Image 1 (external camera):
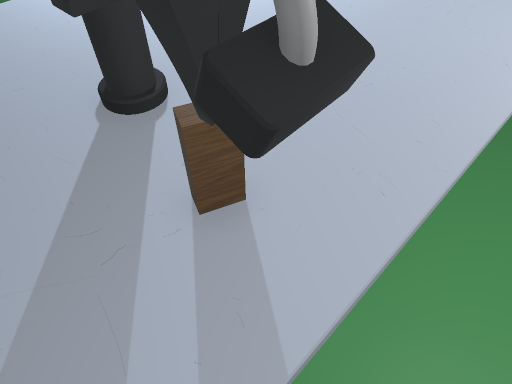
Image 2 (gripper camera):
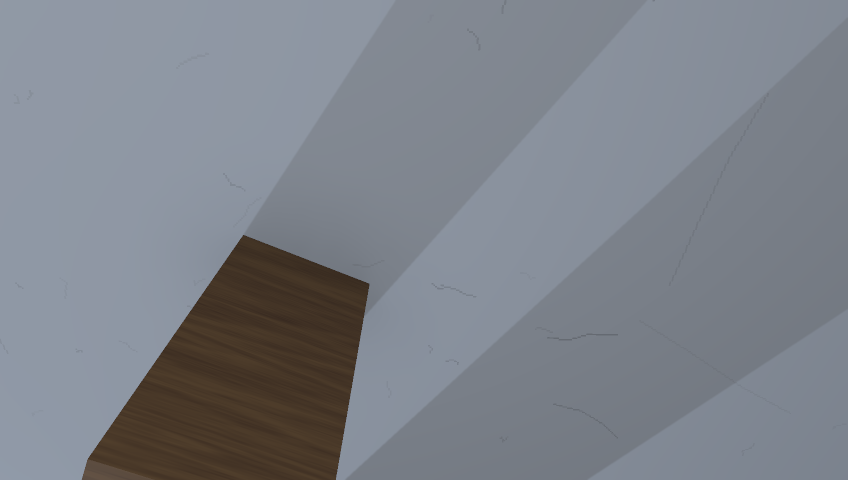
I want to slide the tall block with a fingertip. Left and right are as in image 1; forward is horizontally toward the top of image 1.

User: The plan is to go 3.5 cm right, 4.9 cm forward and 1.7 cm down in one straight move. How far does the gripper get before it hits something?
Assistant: All the way
